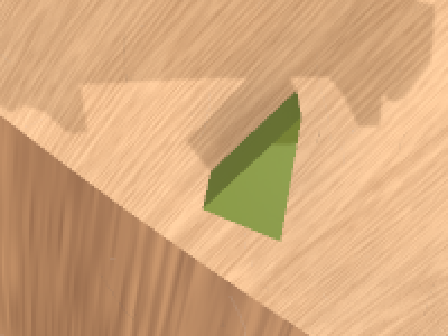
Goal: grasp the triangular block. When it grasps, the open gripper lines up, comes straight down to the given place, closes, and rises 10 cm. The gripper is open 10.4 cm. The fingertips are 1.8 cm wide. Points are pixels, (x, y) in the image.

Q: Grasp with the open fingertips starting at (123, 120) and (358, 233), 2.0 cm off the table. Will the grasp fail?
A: No
